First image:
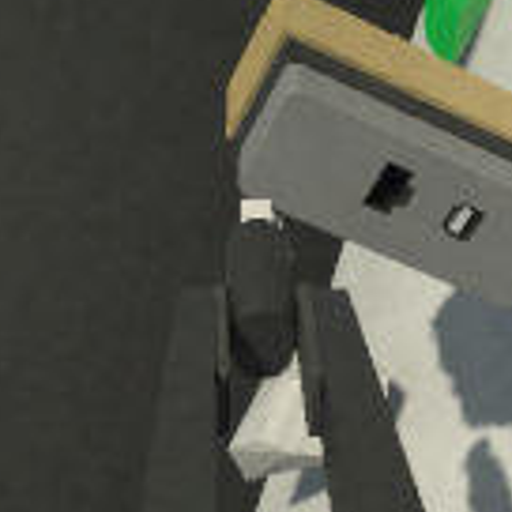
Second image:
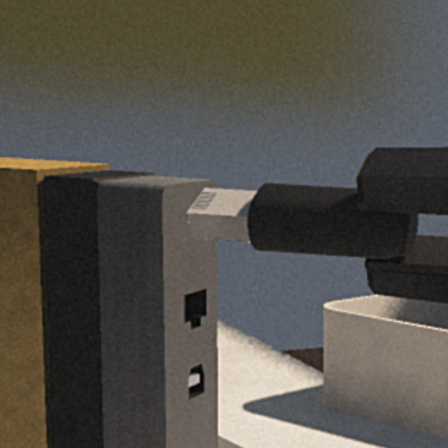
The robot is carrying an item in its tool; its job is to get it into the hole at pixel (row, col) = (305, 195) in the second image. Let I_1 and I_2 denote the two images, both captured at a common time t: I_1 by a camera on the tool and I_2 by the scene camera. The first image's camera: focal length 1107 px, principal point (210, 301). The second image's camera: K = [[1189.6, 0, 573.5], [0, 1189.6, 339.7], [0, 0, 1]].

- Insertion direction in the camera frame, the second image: [-0.99, -0.08, 0.15]
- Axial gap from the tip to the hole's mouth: 9.1 mm
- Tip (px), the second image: (197, 212)
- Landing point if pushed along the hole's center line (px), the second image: (160, 209)
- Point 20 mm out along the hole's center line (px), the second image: (271, 311)
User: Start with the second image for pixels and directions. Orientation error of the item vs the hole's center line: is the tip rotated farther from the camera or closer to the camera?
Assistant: Closer
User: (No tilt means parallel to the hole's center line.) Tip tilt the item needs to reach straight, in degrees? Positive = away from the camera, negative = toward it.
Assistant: +4°
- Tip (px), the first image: (255, 223)
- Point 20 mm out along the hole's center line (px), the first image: (397, 233)
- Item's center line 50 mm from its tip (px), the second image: (408, 225)
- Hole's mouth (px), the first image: (388, 188)
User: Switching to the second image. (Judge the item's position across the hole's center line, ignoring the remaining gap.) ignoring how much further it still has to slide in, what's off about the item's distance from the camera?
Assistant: it's too close
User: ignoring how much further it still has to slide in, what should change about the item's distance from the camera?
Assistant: make it farther
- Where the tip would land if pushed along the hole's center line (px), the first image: (255, 203)
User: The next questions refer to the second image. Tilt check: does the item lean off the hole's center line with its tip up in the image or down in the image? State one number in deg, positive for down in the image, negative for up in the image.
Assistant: 0
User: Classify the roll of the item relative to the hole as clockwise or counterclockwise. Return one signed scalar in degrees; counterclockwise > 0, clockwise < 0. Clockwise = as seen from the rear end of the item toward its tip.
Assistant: 25
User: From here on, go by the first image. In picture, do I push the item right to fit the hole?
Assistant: Yes
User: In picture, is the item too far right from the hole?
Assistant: No
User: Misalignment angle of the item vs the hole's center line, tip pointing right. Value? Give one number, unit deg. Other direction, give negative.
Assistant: -2
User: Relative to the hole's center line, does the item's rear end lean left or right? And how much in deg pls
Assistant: Right, 2°
